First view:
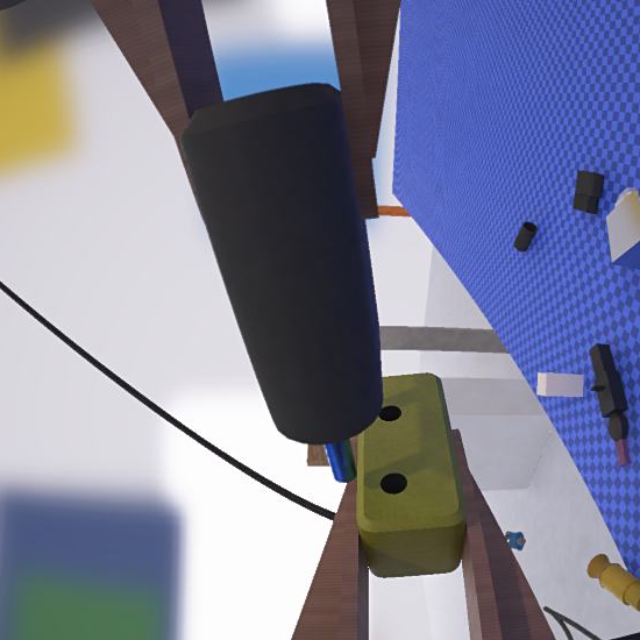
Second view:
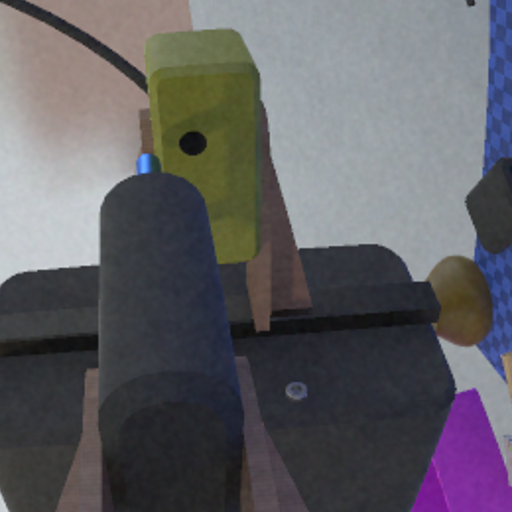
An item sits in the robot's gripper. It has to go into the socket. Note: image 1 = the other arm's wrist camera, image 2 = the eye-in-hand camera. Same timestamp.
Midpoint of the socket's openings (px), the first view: (391, 445)
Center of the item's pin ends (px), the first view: (346, 436)
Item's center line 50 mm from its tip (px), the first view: (288, 163)
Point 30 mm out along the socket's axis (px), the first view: (374, 310)
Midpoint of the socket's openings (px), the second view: (195, 188)
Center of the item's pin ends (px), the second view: (152, 208)
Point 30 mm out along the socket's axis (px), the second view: (213, 290)
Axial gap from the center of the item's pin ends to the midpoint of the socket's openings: 4 mm
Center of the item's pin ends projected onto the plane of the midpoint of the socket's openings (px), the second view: (151, 195)
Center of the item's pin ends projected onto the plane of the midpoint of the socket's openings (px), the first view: (350, 451)

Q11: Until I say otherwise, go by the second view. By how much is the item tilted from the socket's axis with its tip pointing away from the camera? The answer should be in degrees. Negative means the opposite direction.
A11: -1

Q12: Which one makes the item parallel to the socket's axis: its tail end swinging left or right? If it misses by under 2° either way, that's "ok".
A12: ok

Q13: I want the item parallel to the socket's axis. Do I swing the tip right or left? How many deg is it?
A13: 0°
